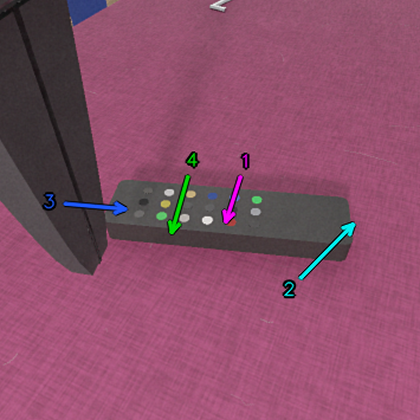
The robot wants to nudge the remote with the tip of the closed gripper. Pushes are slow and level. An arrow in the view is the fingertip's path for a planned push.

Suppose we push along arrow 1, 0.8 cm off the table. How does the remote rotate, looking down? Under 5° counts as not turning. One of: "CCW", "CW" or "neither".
neither
